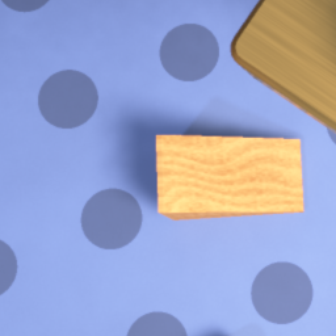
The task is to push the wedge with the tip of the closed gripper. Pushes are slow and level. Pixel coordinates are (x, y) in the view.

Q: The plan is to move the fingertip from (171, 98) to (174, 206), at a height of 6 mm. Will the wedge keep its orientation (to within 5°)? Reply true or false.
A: false
